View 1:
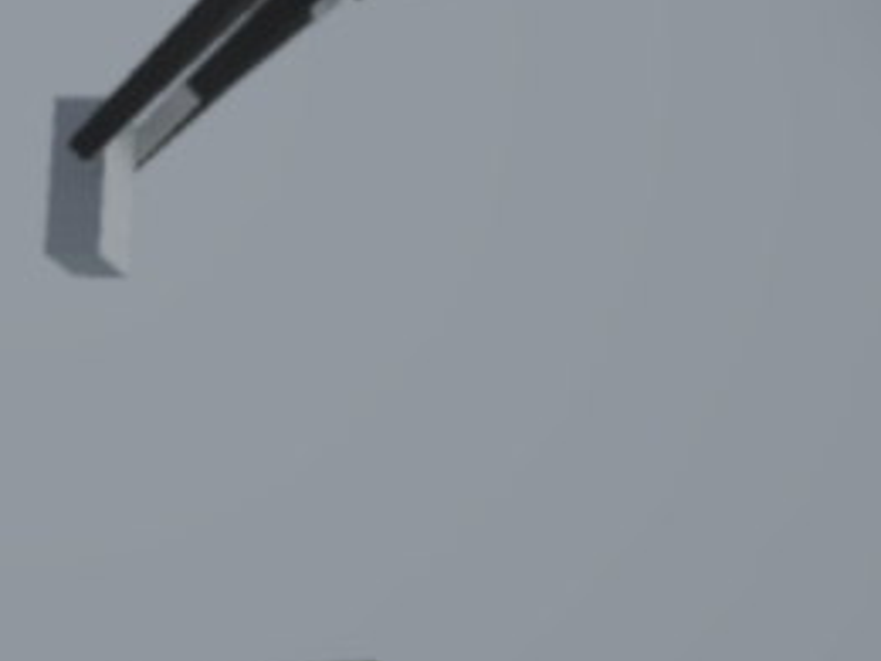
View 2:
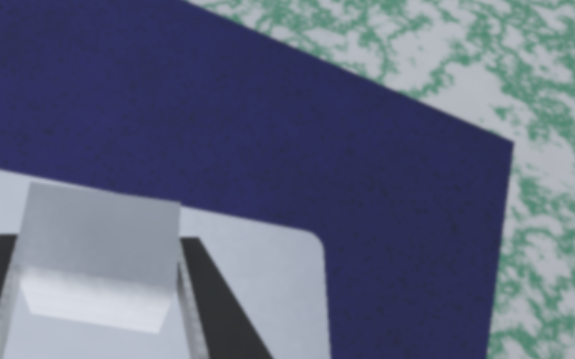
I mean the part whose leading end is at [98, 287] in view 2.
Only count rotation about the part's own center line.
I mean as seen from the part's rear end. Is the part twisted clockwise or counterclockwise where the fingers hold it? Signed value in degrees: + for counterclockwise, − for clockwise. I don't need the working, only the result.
-7
